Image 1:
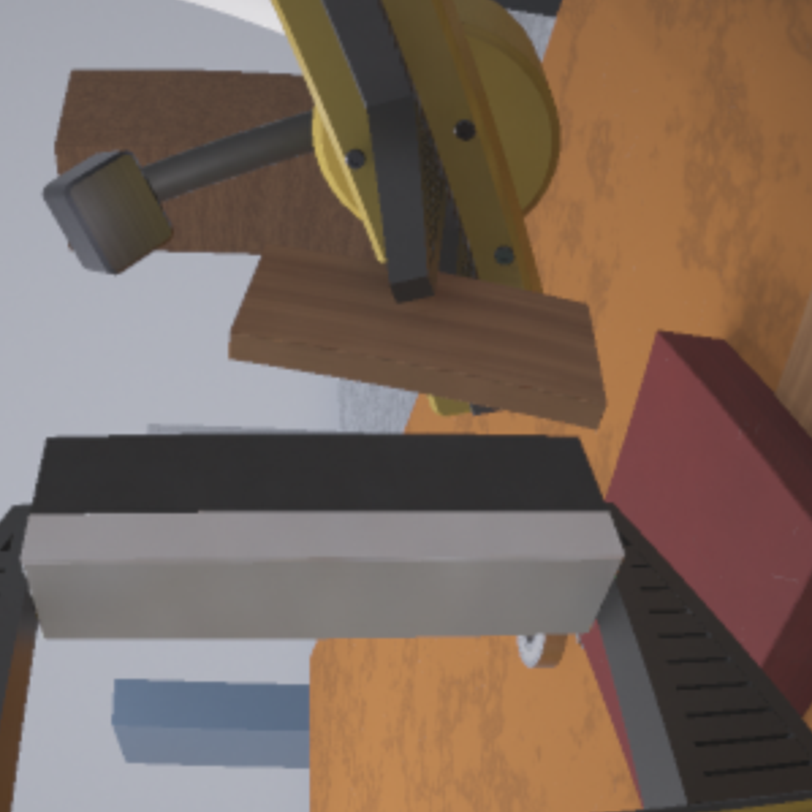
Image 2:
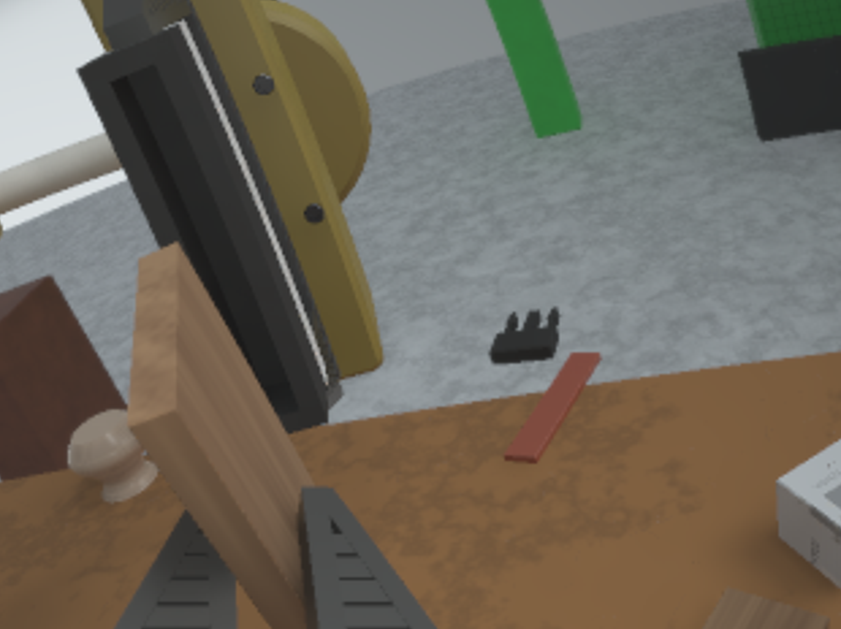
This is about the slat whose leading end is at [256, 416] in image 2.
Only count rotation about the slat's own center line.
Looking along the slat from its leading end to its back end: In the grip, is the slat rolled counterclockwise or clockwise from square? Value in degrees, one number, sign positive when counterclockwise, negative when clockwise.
-26.5

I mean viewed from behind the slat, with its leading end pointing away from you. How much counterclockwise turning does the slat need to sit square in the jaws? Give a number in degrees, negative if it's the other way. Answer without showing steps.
-26.5

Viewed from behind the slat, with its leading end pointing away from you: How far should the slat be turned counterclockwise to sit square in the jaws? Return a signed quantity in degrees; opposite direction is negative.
-26.5

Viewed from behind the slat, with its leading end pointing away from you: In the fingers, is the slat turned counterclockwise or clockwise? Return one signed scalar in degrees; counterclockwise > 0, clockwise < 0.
+26.5
